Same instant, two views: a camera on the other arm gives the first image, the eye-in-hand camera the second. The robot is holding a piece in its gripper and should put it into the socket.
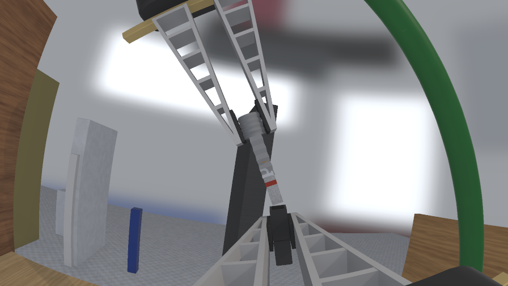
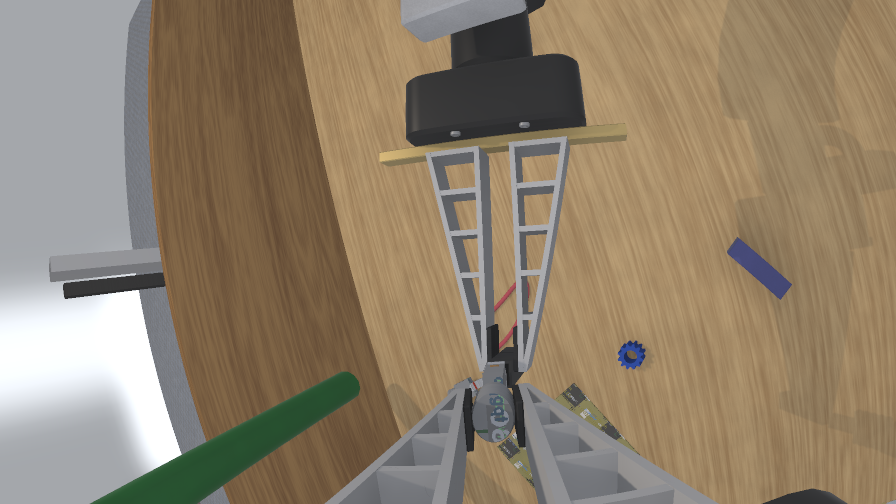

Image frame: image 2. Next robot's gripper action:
Tilt the piece's rear end 11° left and 2° down in the image, pivoting on its leading end. Twist it 3° clockwise, as seen from its rear end. Move the piece 2.2 mm up in the image. Then guide it straight in.

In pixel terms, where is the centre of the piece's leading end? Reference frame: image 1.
(277, 202)

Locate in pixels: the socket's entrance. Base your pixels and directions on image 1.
(277, 207)

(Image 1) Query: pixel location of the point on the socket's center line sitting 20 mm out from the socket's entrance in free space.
(274, 176)

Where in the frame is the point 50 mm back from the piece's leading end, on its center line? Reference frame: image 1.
(252, 128)

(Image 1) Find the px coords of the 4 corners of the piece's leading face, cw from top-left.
(271, 202), (281, 199), (283, 201), (272, 205)

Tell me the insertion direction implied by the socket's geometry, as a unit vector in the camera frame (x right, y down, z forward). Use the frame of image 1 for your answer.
[0.13, 0.99, -0.05]

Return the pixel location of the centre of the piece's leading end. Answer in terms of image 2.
(498, 380)

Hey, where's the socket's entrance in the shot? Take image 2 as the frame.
(500, 374)

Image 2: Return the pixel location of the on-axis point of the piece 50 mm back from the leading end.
(494, 410)

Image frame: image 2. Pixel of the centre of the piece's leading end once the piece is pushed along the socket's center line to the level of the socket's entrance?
(500, 379)

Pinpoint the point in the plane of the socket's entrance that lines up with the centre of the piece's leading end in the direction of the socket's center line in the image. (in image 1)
(277, 206)

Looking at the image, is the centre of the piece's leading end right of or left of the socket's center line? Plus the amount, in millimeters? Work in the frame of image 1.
right, 0.1 mm

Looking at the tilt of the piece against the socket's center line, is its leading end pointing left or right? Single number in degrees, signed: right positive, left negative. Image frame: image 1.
11

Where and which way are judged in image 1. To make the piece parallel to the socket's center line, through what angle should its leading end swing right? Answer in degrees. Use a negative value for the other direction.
-11
